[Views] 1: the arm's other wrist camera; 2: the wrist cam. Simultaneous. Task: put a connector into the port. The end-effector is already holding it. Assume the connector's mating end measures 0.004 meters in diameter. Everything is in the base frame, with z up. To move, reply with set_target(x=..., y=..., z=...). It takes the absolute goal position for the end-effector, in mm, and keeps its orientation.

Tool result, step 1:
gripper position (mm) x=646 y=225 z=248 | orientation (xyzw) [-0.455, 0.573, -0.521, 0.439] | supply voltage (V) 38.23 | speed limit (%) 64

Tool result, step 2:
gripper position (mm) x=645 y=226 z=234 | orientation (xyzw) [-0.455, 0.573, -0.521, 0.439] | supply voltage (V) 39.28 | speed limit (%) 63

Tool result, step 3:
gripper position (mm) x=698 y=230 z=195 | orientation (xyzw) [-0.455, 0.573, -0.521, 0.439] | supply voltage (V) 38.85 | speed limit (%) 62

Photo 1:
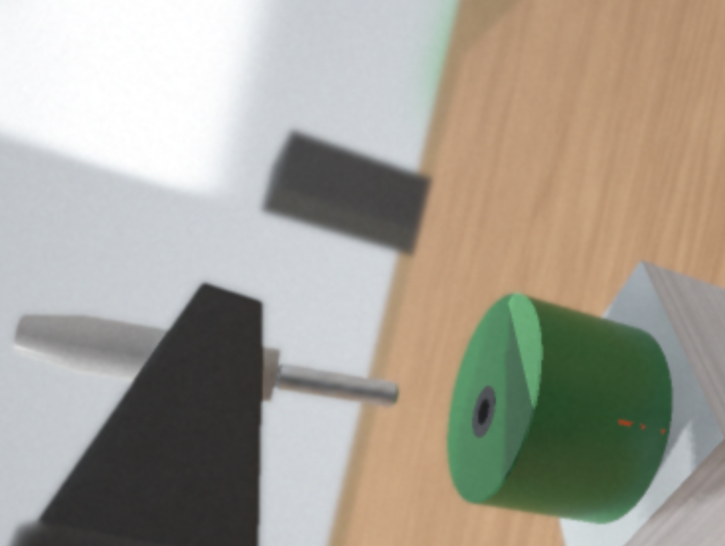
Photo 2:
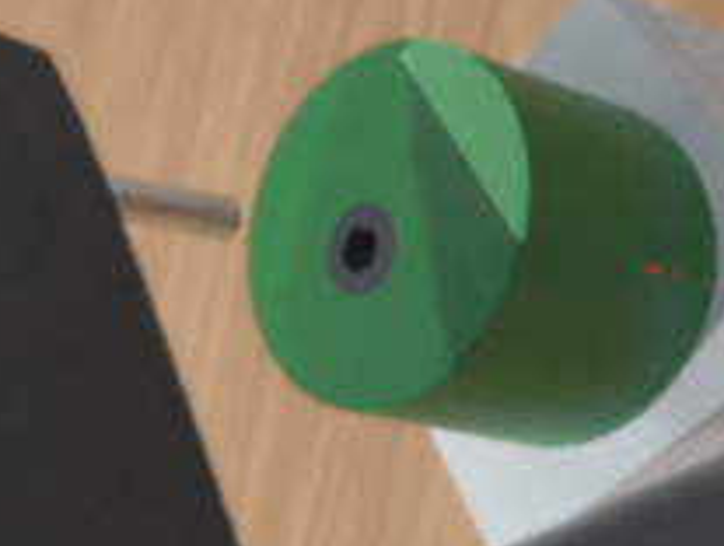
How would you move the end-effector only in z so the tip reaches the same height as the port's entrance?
set_target(x=698, y=230, z=180)

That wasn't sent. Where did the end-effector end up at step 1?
x=646 y=225 z=248

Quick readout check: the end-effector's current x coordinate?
698 mm

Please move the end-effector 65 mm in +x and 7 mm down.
set_target(x=763, y=230, z=188)
